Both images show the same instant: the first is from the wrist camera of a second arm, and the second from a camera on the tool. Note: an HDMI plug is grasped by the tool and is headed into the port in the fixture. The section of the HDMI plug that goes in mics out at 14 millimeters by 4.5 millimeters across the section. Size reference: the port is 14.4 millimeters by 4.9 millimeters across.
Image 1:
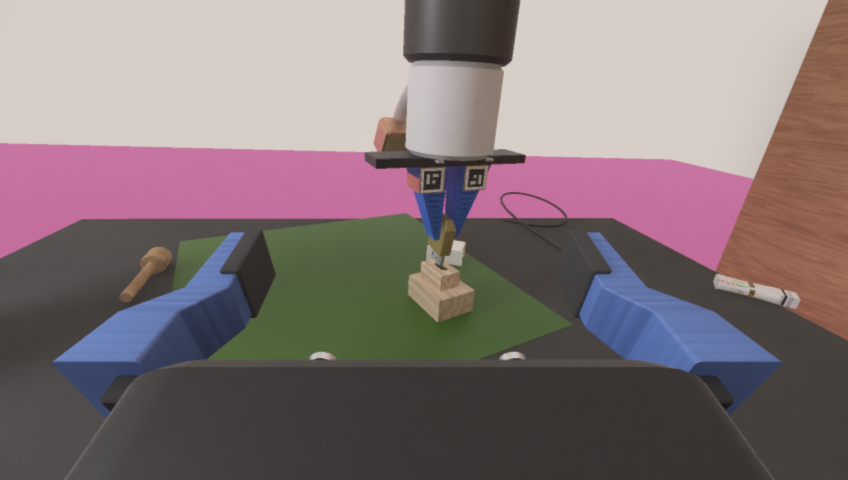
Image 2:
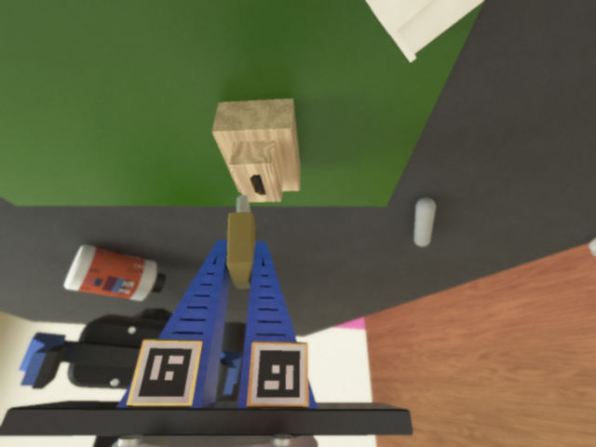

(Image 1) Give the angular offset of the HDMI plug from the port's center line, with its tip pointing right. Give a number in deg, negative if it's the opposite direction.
-7

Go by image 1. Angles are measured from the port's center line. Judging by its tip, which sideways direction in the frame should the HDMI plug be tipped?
Right

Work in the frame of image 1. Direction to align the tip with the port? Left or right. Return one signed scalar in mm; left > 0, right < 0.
-3

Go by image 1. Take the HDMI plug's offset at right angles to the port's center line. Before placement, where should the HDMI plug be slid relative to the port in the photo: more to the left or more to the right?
It should be slid more to the right.

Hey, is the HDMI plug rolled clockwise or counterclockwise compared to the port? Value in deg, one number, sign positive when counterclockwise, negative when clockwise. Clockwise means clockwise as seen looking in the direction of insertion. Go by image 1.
-9

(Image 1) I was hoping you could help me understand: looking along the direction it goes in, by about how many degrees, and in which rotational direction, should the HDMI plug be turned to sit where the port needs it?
9° counterclockwise

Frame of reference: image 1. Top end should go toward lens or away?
away

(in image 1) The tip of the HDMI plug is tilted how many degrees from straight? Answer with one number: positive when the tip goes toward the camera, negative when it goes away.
-2°

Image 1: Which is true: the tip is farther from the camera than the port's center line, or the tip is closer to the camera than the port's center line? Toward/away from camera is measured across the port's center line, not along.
Closer
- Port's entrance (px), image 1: (440, 266)
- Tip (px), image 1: (436, 260)
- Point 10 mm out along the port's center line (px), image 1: (441, 254)
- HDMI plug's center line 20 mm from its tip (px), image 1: (441, 235)
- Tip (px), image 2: (243, 203)
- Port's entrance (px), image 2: (257, 185)
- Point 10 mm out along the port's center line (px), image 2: (255, 205)
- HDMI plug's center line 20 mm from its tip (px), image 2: (242, 247)
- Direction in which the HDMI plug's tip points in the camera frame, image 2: [-0.07, -0.91, 0.40]
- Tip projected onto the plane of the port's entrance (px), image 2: (245, 188)
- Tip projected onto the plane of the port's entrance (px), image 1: (435, 269)

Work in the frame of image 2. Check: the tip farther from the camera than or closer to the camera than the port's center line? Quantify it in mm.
4 mm farther

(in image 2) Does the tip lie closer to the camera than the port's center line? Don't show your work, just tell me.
No

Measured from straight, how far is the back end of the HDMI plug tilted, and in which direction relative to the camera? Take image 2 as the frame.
4°, away from the camera

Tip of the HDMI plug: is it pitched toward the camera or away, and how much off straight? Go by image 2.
Toward, 4°

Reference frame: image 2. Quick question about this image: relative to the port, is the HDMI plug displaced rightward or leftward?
It's displaced leftward.

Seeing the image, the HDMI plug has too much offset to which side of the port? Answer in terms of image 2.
The left
